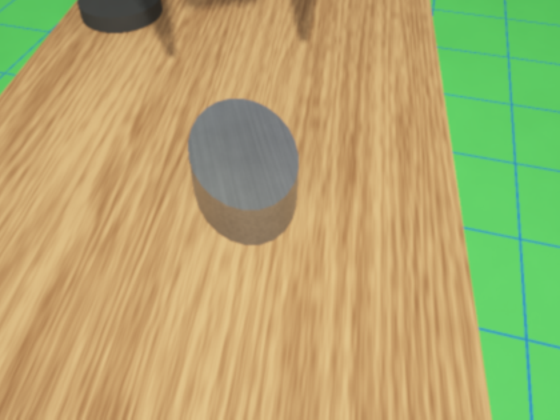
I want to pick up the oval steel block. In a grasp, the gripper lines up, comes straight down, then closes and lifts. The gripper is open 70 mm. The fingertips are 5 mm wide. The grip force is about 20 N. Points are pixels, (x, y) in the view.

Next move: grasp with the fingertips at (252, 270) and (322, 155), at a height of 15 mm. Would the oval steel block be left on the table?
Yes
